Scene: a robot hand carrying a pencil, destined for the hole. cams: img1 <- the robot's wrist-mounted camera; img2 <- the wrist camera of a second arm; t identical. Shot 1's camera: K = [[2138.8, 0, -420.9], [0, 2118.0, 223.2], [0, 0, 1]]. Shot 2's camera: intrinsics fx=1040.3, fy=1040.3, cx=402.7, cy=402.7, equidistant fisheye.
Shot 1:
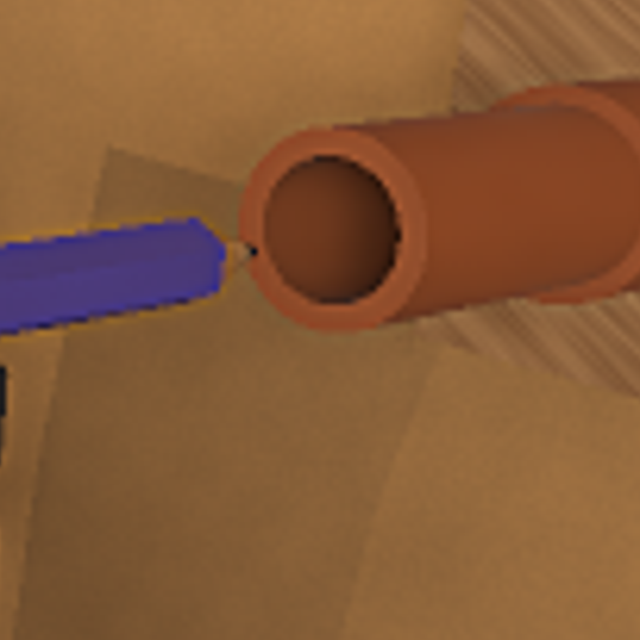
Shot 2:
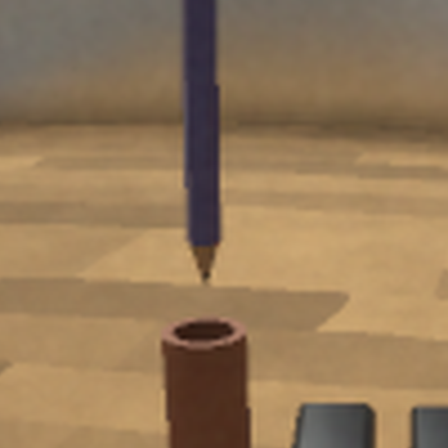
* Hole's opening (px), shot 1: x=329, y=230
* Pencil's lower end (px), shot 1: x=253, y=250
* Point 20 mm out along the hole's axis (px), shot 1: x=200, y=250
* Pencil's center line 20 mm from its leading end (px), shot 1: x=115, y=273
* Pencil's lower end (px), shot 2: x=205, y=283
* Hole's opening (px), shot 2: x=203, y=331
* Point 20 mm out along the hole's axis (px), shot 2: x=200, y=245
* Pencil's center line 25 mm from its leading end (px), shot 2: x=202, y=172
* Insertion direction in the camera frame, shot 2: [-0.03, 0.91, 0.41]
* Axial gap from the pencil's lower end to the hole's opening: 11 mm
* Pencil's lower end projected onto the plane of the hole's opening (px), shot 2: x=207, y=331
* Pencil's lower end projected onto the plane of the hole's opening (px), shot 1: x=324, y=239
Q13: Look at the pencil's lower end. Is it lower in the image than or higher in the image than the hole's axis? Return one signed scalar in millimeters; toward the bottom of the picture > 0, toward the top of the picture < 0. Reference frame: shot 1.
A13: 1
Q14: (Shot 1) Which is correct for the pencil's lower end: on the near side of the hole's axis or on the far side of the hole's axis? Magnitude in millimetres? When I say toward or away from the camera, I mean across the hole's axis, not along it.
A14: 1 mm to the far side
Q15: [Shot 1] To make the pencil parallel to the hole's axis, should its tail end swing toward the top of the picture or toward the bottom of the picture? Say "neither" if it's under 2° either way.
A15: neither
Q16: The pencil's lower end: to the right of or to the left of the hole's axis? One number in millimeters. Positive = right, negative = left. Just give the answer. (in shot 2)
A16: 1
